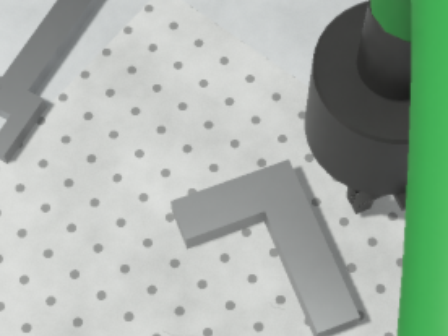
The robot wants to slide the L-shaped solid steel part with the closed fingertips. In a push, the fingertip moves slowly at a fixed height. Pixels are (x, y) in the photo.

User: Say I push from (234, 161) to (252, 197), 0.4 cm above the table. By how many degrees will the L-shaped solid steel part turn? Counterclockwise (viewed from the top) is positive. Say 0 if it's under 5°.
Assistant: 0

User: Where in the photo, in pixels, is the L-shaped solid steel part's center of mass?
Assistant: (274, 236)

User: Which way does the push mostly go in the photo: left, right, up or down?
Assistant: down
